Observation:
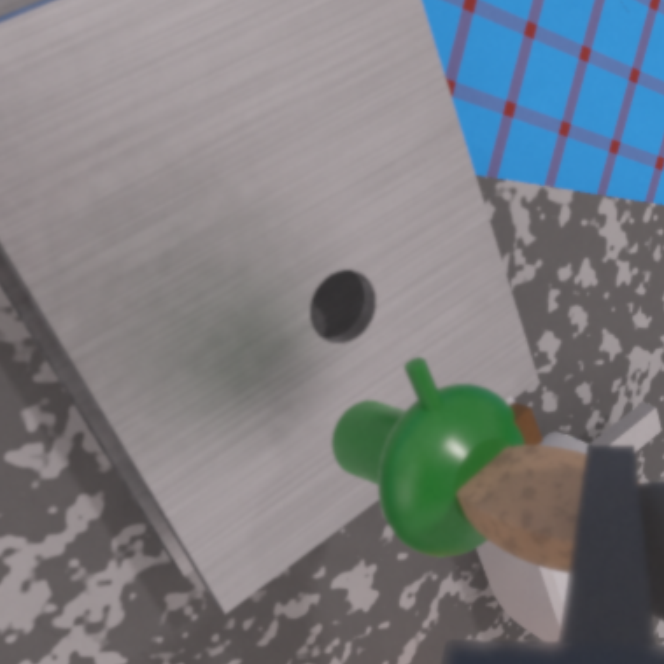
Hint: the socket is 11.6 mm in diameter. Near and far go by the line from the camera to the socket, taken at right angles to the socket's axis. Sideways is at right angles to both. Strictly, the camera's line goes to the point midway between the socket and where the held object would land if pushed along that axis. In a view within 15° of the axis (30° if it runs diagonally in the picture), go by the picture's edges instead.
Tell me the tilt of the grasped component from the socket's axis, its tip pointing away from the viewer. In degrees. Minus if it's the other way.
-0.1
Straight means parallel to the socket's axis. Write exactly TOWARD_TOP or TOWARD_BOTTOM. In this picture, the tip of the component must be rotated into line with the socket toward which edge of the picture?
TOWARD_TOP
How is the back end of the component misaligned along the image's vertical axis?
Tilted up
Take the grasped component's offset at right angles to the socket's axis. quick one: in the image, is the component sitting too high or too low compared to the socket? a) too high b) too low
b
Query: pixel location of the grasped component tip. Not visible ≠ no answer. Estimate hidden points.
(362, 437)
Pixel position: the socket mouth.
(343, 307)
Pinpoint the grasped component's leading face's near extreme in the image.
(336, 424)
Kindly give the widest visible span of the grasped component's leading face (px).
73 px
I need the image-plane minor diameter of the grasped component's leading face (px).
57 px
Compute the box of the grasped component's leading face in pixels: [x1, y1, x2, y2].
[332, 401, 391, 472]
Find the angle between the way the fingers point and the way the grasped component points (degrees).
49.7°
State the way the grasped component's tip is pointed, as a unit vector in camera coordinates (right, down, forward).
[-0.74, -0.19, 0.64]
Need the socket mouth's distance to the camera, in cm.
17.6 cm
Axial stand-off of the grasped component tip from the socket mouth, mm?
12.6 mm
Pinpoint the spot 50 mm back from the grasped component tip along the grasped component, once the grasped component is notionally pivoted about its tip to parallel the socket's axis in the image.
(596, 575)
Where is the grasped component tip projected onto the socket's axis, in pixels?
(390, 328)
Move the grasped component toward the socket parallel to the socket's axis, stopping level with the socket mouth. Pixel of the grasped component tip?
(317, 410)
